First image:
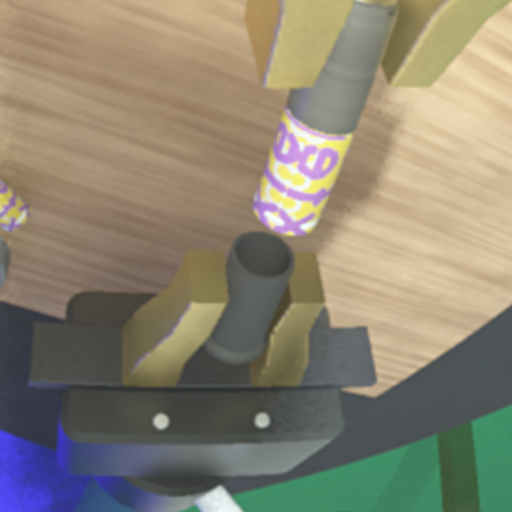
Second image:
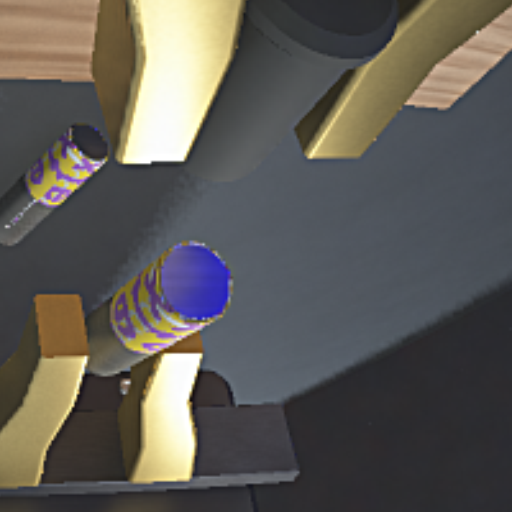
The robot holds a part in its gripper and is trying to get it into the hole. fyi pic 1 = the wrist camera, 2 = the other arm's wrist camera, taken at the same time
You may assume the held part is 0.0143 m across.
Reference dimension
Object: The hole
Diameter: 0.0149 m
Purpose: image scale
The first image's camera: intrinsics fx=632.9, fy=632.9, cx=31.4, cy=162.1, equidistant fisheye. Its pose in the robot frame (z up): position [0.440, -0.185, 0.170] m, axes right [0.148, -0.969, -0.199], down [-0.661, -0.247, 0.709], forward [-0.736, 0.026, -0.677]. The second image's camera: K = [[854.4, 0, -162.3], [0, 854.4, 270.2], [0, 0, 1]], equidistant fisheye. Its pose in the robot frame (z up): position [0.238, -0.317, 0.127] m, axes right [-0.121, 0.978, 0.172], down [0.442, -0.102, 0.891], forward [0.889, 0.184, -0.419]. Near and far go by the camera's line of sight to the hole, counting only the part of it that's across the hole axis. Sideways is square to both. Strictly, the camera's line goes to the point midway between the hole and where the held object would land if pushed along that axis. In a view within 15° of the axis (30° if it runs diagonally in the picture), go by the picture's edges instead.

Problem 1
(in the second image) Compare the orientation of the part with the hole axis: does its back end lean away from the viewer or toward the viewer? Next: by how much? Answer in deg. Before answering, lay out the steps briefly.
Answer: Tip at (195, 281)
50 mm back along its center line: (103, 344)
If it were straight, that would be at (114, 348)
The difference has a component of 5.6 px toward the viewer
At about 4.26 px/mm, that's 5.6 / 4.26 = 1.3 mm
Its back end leans asin(1.3 / 50) = 1° that way, so its tip points away from the viewer
Final answer: 1° toward

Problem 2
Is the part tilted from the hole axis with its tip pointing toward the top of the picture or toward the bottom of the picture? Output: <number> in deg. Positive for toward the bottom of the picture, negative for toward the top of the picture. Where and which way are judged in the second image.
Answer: 3

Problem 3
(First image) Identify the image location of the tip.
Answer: (284, 212)

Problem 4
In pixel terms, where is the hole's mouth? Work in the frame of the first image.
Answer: (263, 255)

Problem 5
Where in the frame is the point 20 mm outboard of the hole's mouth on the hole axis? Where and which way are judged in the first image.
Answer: (283, 196)

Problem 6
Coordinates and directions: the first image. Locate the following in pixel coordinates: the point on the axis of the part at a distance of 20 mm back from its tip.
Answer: (314, 134)

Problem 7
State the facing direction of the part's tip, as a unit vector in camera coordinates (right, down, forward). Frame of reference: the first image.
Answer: [-0.05, 0.79, 0.62]

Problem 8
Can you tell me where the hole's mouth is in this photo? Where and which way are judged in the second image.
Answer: (211, 125)

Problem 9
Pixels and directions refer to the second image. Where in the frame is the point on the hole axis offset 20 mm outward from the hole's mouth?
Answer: (167, 182)

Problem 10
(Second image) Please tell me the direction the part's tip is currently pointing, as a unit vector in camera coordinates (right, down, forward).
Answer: [0.02, -0.29, -0.96]

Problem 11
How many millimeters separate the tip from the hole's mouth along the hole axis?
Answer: 28.4 mm

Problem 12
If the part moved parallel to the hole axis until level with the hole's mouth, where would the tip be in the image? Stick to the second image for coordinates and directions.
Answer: (267, 220)

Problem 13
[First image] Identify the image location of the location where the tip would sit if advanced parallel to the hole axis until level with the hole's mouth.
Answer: (252, 299)
